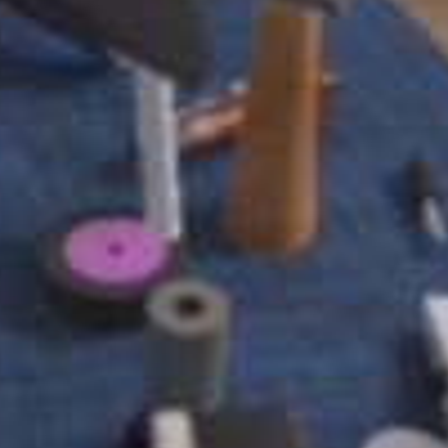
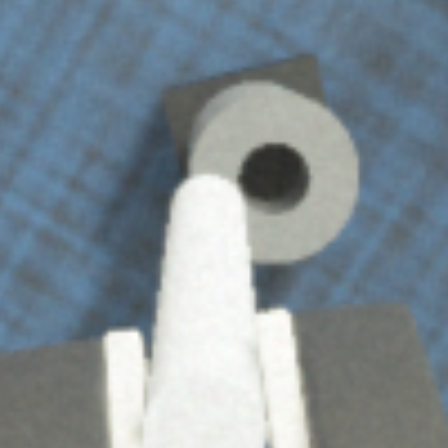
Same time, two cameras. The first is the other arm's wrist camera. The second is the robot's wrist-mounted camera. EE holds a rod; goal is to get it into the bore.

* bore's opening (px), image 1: (188, 306)
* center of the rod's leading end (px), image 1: (162, 232)
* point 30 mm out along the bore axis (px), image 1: (196, 185)
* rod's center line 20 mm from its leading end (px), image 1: (157, 151)
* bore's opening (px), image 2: (274, 179)
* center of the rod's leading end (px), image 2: (207, 211)
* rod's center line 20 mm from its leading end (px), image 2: (206, 275)
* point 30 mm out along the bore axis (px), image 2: (300, 219)
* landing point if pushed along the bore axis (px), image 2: (204, 191)
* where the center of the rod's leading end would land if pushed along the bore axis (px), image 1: (160, 293)
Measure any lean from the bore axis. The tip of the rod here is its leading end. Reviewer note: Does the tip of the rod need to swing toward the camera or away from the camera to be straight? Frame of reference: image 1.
The tip needs to swing 4° toward the camera.
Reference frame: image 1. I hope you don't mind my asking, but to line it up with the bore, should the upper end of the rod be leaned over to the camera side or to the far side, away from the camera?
Far side
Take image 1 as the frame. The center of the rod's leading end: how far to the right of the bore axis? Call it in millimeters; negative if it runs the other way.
-5.9
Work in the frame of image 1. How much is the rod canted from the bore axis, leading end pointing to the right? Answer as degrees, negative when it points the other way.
4
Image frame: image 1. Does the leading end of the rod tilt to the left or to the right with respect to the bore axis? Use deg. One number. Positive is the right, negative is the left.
4
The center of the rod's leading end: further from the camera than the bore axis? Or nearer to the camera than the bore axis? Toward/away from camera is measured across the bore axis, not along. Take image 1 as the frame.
further
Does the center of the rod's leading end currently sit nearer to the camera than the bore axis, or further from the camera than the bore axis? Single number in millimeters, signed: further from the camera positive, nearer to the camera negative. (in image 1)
3.3
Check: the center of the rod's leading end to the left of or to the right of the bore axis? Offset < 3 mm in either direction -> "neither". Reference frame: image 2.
left
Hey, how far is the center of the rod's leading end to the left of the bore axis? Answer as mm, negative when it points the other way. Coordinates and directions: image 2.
6.7
